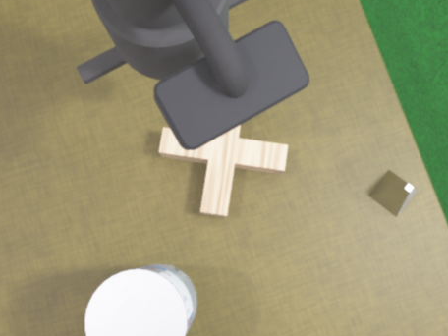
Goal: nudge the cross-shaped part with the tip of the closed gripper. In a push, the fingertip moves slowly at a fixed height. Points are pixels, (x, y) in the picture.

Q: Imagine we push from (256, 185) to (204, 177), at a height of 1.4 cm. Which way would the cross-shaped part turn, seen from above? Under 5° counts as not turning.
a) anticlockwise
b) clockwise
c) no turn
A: b
